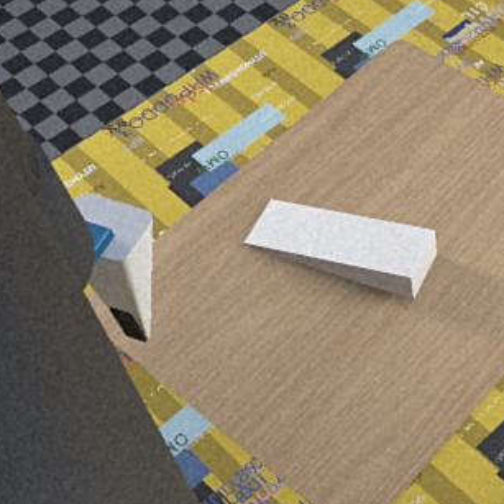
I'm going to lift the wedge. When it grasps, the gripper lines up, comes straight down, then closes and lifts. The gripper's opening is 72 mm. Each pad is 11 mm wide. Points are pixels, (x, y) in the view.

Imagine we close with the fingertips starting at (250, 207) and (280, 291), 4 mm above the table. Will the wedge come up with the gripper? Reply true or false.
false
